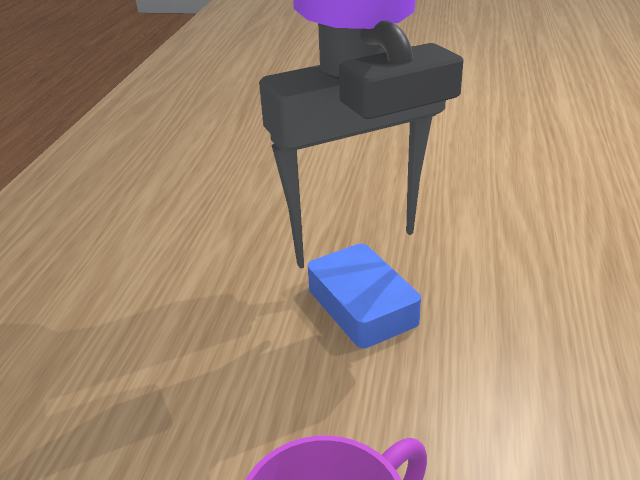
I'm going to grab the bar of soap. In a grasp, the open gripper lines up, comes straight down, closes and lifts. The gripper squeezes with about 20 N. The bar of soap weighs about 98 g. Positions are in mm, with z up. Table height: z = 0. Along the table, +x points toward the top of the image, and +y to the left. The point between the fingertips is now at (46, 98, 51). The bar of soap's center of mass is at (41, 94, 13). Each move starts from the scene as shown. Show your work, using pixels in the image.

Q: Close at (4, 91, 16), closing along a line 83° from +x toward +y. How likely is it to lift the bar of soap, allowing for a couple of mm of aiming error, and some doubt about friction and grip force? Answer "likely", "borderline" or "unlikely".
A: Open fingertips: (309, 318) and (430, 324)
Their height above the table: 16 mm
Way in: clear.
The fingers overlap it by 9 mm from their tips.
They meet a corner or a slope.
That's too steep for friction to hold.
Answer: unlikely

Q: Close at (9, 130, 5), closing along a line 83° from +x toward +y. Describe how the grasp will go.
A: Open fingertips: (258, 325) and (375, 332)
Their height above the table: 5 mm
Way in: a finger hits the bar of soap at (379, 314).
Answer: A finger hits the bar of soap on the way in.

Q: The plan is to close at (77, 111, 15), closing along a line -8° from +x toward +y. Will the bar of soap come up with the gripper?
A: Open fingertips: (332, 297) and (345, 233)
Their height above the table: 15 mm
Way in: a finger hits the bar of soap at (329, 289).
Answer: No.

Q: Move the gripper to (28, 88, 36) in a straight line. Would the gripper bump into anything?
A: Path of the gripper's tip: (356, 249) to (371, 279)
Height above the table: 51 mm to 36 mm
Nothing is in the way.
Answer: No

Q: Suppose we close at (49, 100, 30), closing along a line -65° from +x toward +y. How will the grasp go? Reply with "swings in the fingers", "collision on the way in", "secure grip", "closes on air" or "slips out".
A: Open fingertips: (301, 286) and (403, 253)
Their height above the table: 30 mm
Way in: clear.
Between the pads: nothing. They close 4 mm short of it.
Answer: closes on air
